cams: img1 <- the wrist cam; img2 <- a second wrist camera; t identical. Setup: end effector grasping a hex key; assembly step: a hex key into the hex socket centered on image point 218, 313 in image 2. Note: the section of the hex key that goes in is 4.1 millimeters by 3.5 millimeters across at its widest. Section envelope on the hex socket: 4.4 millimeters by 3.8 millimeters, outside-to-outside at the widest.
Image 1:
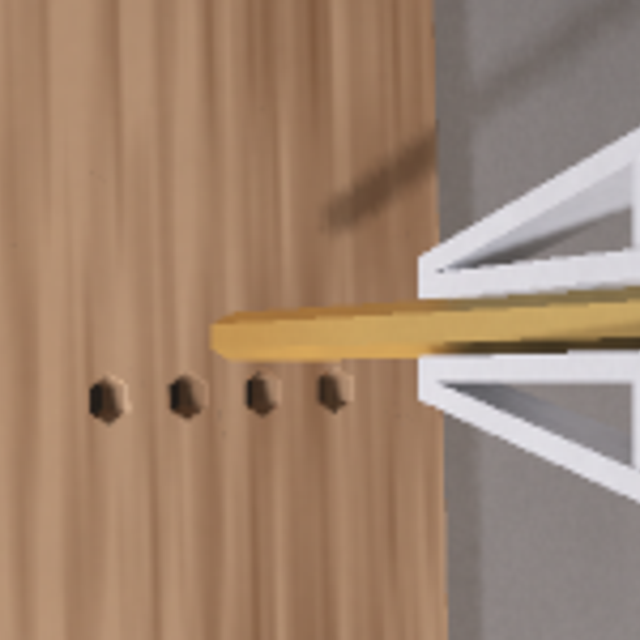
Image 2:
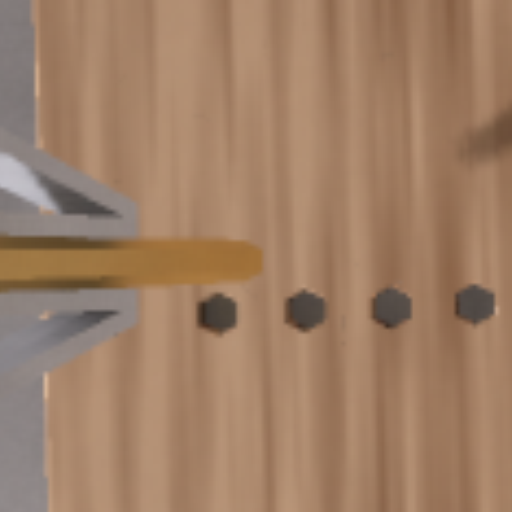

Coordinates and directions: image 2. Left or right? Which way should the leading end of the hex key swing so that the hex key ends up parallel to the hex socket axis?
Left

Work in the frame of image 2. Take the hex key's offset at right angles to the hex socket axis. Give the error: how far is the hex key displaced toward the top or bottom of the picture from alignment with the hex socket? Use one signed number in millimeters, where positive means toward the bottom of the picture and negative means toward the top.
-5.4 mm

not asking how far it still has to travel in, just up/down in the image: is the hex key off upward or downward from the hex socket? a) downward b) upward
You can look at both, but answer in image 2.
b
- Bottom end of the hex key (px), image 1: (229, 336)
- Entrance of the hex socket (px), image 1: (109, 399)
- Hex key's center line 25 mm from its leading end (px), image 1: (386, 330)
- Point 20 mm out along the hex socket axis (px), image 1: (241, 402)
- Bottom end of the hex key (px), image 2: (245, 260)
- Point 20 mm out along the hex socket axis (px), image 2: (180, 320)
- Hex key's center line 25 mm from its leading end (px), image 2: (150, 262)
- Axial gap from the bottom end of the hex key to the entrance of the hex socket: 12.1 mm
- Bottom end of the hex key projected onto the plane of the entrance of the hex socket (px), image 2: (264, 260)
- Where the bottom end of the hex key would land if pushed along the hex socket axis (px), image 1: (150, 339)
